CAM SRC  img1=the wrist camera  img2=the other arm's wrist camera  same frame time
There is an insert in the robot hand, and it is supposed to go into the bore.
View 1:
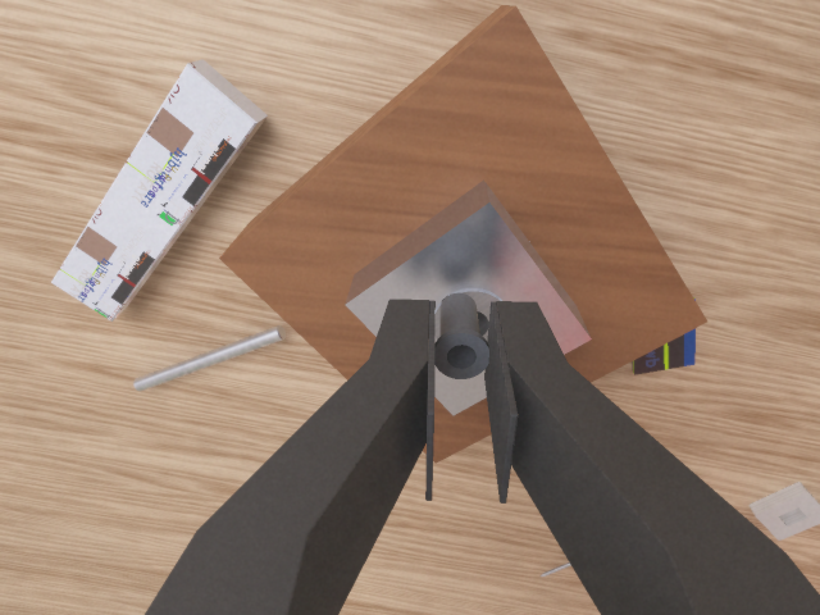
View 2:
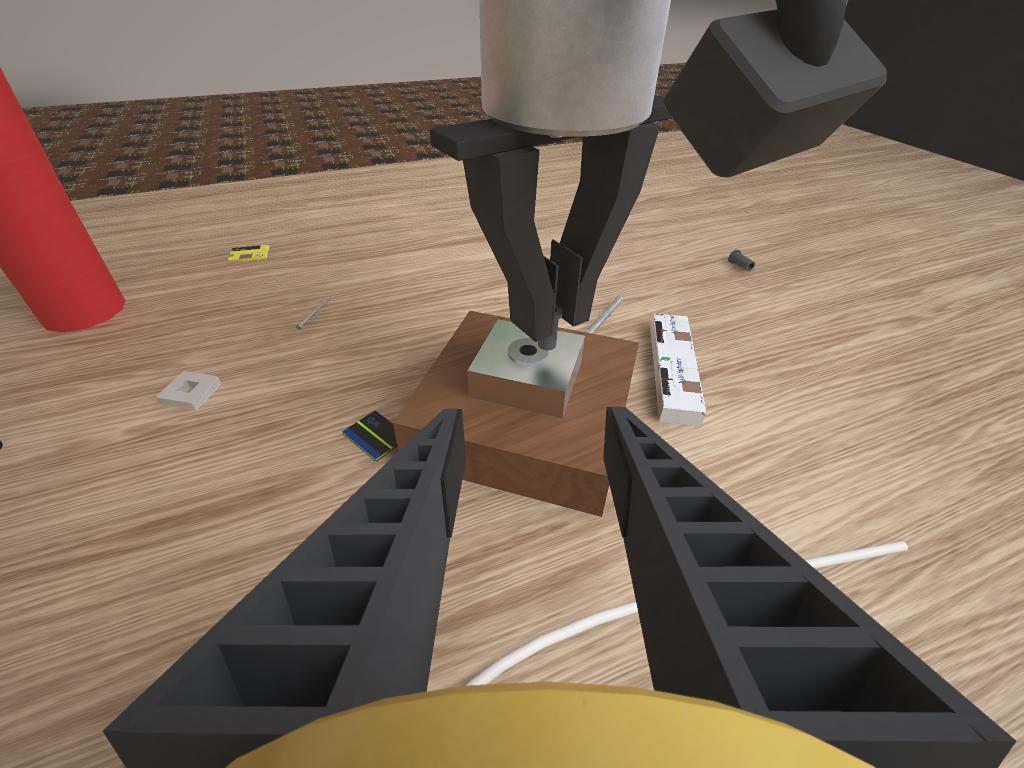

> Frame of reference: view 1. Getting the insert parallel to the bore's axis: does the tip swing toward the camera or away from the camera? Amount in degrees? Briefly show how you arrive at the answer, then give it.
Tip at [458, 308]
20 mm back along its center line: [461, 353]
If it were straight, that would be at [461, 353]
The difference has a component of 0.0 px away from the camera
At about 3.59 px/mm, that's 0.0 / 3.59 = 0.0 mm
Its back end leans asin(0.0 / 20) = 0° that way
Final answer: 0°
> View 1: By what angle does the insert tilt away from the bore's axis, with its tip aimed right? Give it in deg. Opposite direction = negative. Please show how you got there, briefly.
Tip at [458, 308]
20 mm back along its center line: [461, 353]
If it were straight, that would be at [461, 353]
The difference has a component of 0.0 px right
At about 4.42 px/mm, that's 0.0 / 4.42 = 0.0 mm
Its back end leans asin(0.0 / 20) = 0° that way
Final answer: 0
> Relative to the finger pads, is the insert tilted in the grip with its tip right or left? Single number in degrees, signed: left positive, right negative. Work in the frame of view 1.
0
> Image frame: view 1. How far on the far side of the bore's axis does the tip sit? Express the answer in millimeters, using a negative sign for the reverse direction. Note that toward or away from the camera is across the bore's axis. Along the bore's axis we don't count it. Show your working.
View 1: tip at [458, 308], bore at [471, 325]
View 2: tip at [547, 344], bore at [528, 350]
Let g be the gap along the axis, d the offset away from view 1's camera, and s the offset to the right in view 1
s ≈ -3.2 mm
In view 1 it looks -4.6 mm out along the axis: 0.54 g + 0.84 d + 0.02 s = -4.6
In view 2 it looks 3.2 mm out along the axis: 0.79 g + 0.44 d - 0.42 s = 3.2
Solving: g = 8.3 mm, d = -10.8 mm
Final answer: -10.8
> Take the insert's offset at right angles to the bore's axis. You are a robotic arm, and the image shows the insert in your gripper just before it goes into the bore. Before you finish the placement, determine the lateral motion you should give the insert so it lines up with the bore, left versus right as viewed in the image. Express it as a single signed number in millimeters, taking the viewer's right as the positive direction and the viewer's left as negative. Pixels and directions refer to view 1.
+3.2 mm
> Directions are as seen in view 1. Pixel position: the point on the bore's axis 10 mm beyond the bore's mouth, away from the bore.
[473, 345]
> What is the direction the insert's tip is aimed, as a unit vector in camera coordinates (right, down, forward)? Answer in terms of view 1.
[0.05, -0.51, 0.86]
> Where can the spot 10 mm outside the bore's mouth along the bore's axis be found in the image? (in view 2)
[528, 335]
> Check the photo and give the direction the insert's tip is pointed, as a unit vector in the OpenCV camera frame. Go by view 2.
[-0.01, 0.75, 0.66]
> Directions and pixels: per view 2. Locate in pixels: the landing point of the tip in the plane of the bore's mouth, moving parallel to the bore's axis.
[546, 357]
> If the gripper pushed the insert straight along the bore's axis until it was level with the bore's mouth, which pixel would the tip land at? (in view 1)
[457, 293]
